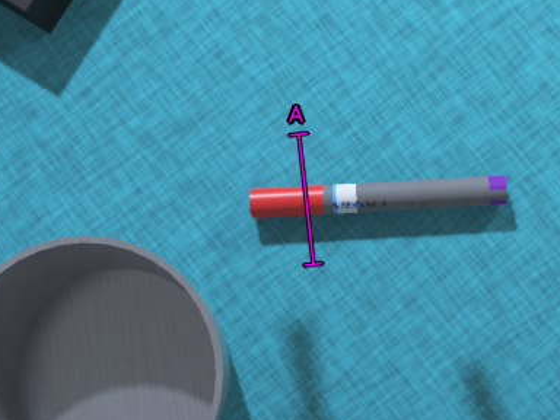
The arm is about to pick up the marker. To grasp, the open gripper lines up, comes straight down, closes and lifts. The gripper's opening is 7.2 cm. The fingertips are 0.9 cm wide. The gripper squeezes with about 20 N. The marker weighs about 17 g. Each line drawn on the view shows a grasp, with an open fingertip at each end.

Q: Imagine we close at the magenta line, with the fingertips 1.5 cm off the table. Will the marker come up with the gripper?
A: No.
